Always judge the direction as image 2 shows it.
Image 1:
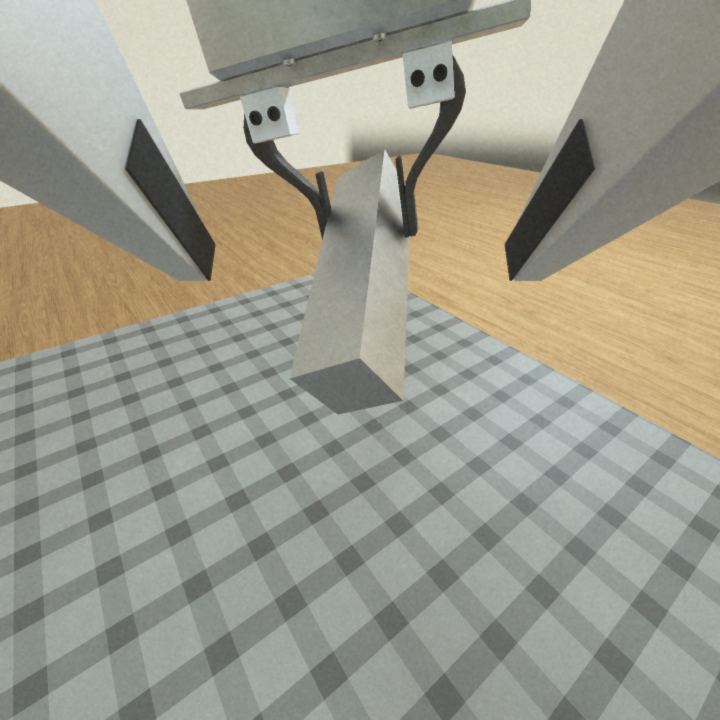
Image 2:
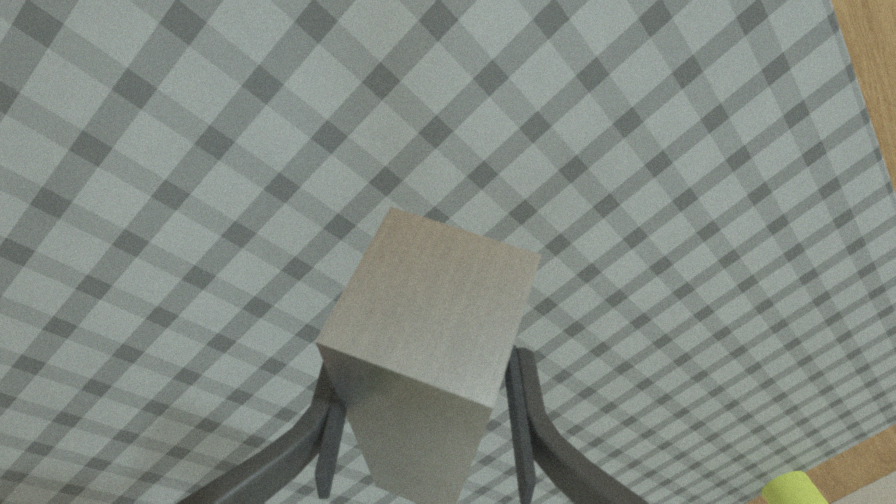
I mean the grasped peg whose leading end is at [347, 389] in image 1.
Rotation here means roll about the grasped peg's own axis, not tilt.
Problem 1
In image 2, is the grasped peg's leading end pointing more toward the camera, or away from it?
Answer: Away

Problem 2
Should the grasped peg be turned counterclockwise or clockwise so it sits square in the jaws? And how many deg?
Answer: Counterclockwise, 19°
